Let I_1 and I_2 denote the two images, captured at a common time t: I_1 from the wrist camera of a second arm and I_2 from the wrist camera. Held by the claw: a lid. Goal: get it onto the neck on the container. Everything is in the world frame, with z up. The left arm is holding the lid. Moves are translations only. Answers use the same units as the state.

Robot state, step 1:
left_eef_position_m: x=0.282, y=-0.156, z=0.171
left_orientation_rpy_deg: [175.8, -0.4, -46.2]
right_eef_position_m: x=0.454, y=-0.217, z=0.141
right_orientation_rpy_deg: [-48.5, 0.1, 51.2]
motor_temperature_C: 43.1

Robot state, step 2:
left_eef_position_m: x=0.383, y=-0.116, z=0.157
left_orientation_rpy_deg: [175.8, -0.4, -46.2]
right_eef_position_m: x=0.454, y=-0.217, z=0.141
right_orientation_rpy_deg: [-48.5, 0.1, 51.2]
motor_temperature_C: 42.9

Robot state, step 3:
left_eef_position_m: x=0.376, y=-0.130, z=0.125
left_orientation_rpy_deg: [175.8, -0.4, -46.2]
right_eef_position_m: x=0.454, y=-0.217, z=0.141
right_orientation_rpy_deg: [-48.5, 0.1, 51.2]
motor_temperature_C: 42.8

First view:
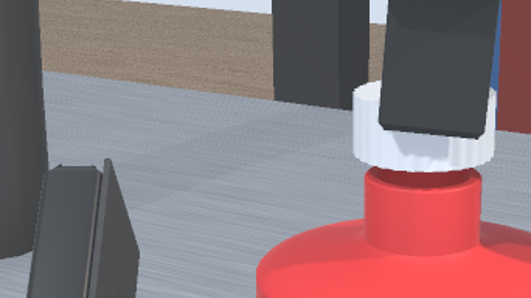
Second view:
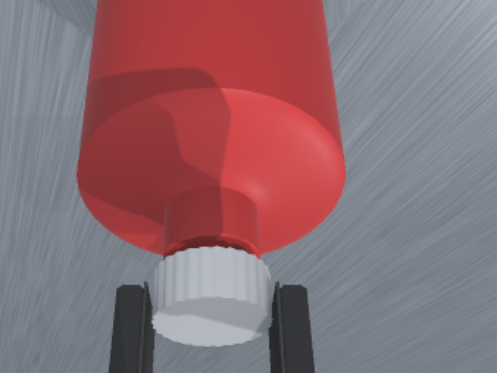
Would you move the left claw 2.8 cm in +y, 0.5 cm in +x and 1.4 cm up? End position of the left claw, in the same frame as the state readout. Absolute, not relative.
x=0.381, y=-0.102, z=0.139
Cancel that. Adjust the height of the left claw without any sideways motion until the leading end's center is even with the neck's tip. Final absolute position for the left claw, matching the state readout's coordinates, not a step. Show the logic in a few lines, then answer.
Now at x=0.376, y=-0.130, z=0.125
Move by x=0.000, y=0.000, z=-0.005
x: 0.376 + 0.000 = 0.376
y: -0.130 + 0.000 = -0.130
z: 0.125 - 0.005 = 0.120
=> x=0.376, y=-0.130, z=0.120
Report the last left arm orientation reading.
[175.8, -0.4, -46.2]
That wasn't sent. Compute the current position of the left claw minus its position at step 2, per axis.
x=-0.007, y=-0.014, z=-0.032
